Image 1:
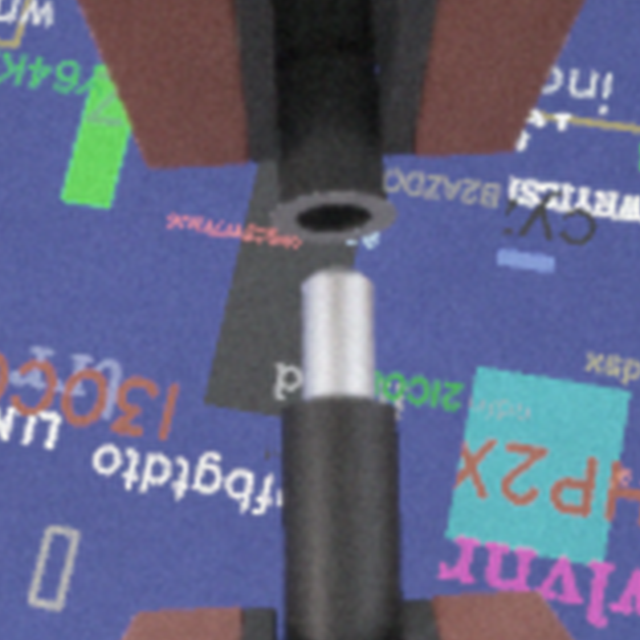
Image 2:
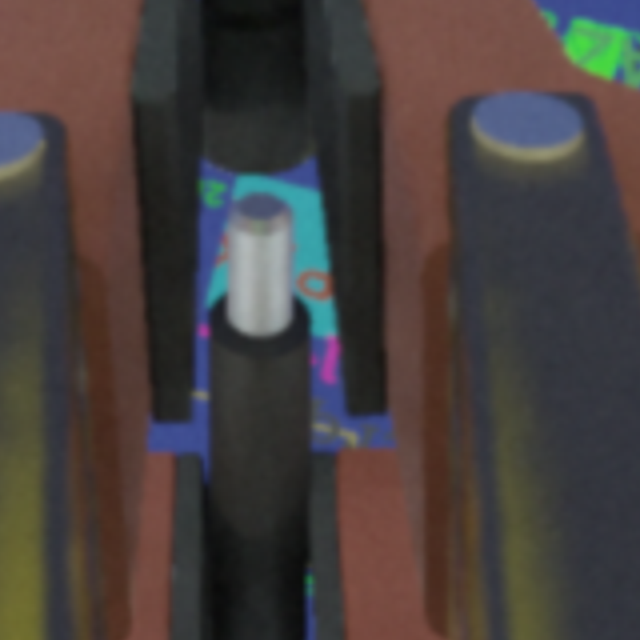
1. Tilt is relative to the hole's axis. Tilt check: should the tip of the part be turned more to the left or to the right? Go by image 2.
left

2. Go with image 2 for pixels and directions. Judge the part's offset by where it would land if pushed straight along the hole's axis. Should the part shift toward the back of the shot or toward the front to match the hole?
Toward the back
